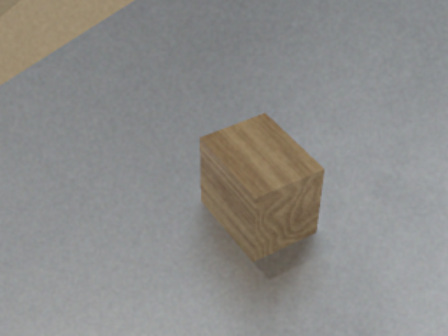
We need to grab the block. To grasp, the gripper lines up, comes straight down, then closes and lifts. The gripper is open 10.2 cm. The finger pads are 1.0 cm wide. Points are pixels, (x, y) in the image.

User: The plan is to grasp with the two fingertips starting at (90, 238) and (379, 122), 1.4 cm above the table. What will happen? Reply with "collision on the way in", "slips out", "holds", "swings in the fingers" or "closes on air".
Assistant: holds
